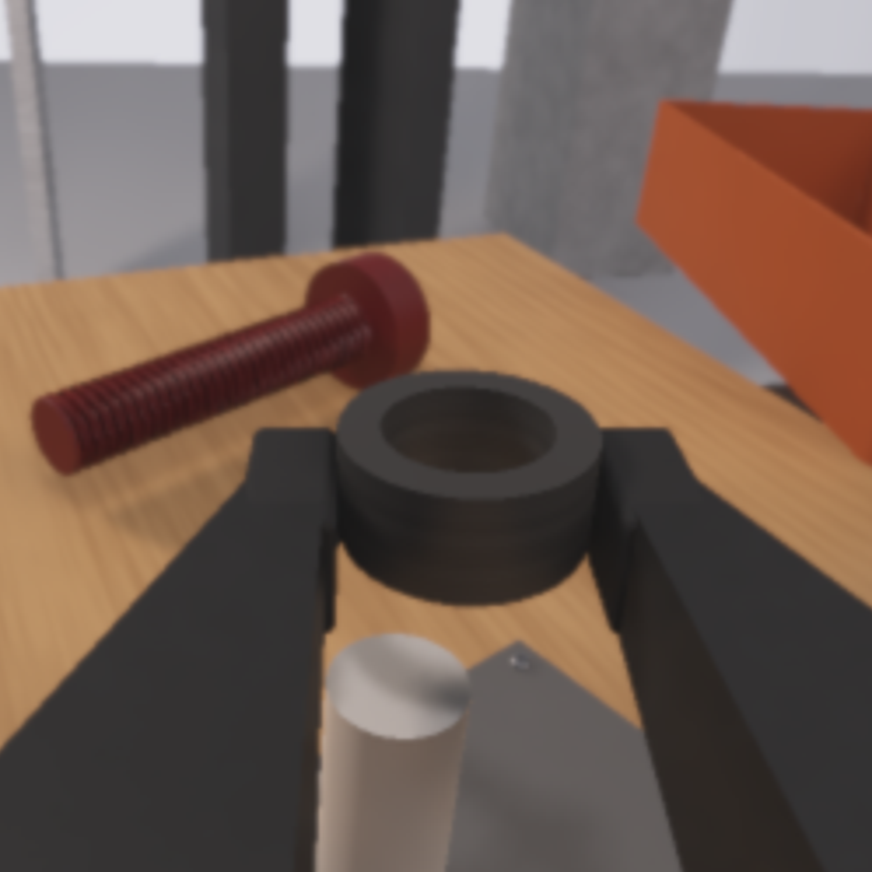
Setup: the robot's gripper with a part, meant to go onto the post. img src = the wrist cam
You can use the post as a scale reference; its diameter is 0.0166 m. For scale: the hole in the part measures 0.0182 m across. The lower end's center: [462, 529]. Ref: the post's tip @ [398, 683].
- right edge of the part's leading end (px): [587, 538]
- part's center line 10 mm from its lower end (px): [466, 451]
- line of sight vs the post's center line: 46°
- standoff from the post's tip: 17.8 mm
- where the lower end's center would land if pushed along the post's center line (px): [446, 651]

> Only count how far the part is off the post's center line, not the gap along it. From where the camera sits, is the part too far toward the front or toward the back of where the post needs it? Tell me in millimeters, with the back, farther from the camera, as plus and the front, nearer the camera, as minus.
+6.3 mm

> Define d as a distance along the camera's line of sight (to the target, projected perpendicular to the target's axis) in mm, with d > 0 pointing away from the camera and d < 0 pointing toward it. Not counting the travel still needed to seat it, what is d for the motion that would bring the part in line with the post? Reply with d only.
-6.3
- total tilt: 3°
